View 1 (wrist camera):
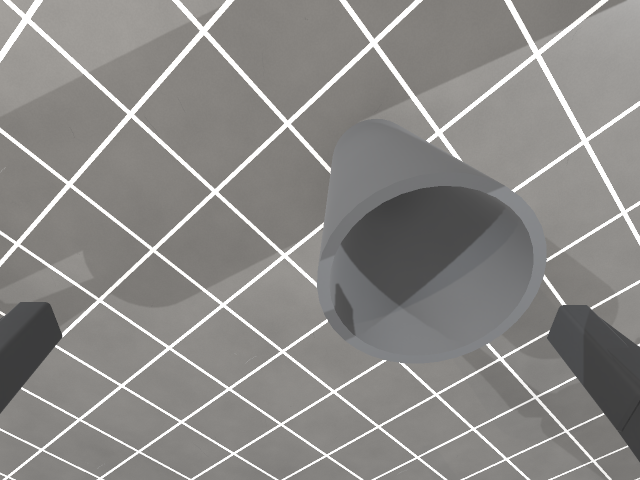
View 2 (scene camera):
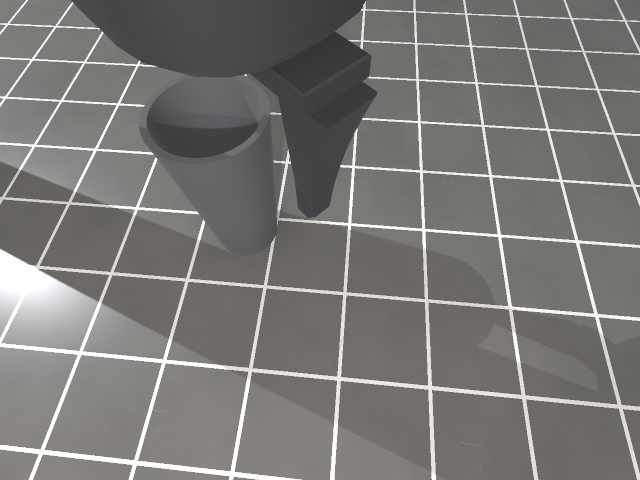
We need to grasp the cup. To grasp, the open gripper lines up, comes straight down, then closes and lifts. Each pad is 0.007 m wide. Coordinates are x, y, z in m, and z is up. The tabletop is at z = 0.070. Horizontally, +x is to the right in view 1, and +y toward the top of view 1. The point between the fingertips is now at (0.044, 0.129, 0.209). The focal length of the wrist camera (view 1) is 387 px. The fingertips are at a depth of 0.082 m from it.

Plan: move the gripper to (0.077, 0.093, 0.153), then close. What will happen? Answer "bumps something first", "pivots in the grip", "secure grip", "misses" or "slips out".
slips out

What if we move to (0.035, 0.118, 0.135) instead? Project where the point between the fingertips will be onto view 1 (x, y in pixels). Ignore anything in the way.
(287, 220)

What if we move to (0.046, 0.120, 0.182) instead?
(317, 285)

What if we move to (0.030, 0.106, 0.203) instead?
(254, 374)

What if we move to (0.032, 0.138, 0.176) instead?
(267, 216)
